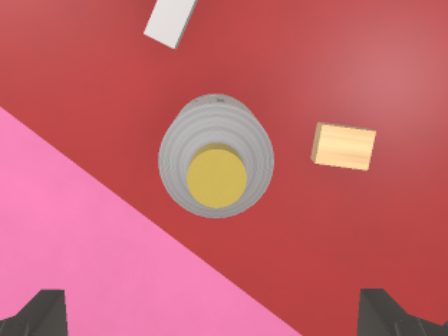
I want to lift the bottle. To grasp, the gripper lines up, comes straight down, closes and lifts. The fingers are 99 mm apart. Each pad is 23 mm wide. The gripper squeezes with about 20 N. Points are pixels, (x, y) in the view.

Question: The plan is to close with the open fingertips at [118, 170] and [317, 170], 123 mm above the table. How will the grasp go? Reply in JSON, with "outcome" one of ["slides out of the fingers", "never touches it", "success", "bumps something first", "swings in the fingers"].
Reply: {"outcome": "success"}
